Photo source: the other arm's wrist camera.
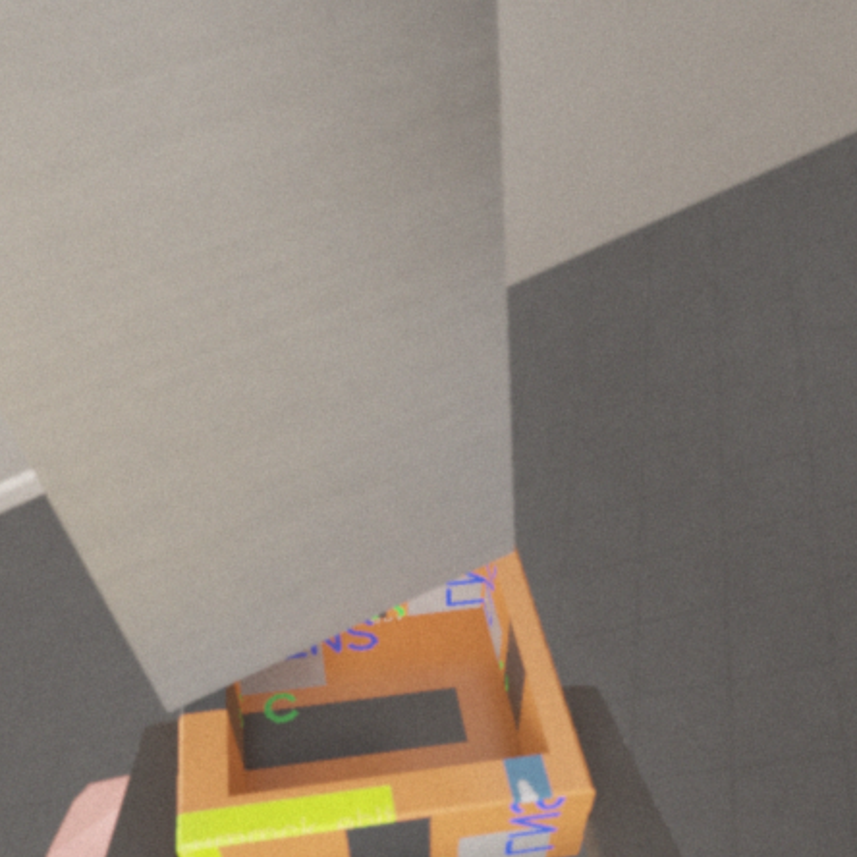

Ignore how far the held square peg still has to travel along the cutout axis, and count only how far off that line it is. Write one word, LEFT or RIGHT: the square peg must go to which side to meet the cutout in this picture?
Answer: RIGHT

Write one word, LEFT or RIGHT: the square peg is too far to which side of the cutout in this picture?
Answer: LEFT

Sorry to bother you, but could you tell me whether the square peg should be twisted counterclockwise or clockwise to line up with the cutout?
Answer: Clockwise

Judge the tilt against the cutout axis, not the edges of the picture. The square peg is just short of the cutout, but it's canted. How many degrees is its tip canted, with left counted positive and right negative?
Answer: -6°

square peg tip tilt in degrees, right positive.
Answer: 6
